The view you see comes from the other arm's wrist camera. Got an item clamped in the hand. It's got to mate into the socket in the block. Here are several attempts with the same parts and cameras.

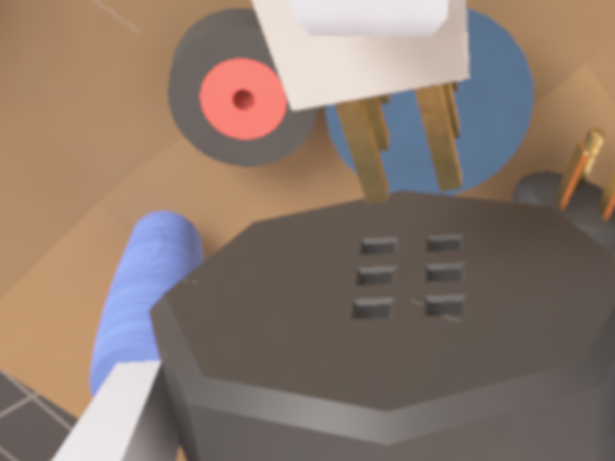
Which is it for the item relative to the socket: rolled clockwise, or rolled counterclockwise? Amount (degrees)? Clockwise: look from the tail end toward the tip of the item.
1.6° clockwise
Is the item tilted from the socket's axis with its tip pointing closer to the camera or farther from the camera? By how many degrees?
20.0° farther
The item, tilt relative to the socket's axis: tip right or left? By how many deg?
9.1° right
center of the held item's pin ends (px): (413, 138)

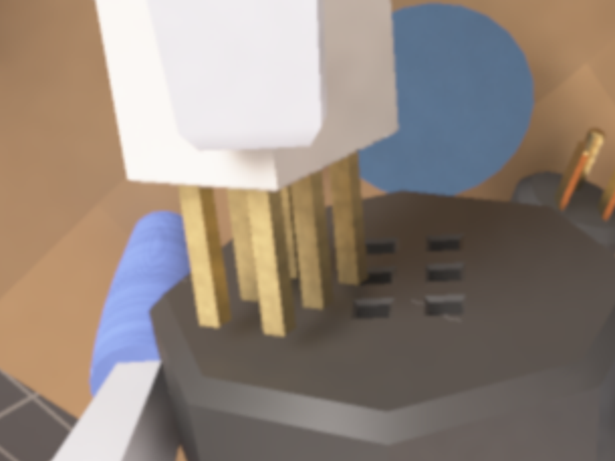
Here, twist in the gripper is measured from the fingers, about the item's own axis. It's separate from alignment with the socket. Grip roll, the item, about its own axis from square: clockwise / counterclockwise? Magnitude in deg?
23.9° clockwise
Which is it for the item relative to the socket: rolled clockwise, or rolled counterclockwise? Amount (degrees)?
23.9° clockwise
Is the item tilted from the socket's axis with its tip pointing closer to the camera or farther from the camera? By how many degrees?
7.5° closer
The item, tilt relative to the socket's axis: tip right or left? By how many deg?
0.9° left
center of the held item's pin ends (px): (287, 300)

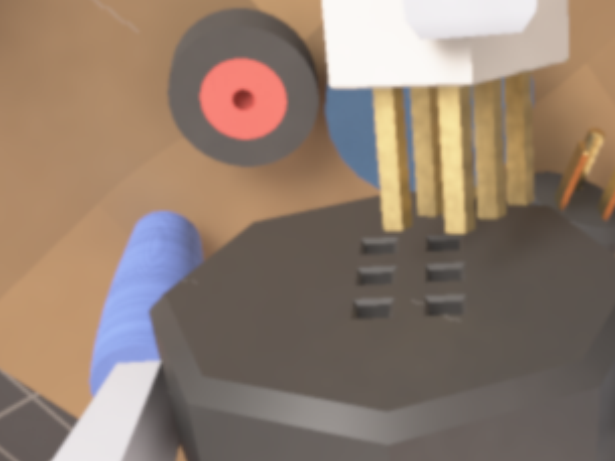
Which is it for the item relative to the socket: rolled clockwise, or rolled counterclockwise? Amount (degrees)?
27.8° clockwise
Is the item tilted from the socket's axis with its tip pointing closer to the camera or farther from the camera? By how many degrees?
12.4° closer
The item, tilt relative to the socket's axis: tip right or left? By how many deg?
0.5° right
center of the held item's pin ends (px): (461, 214)
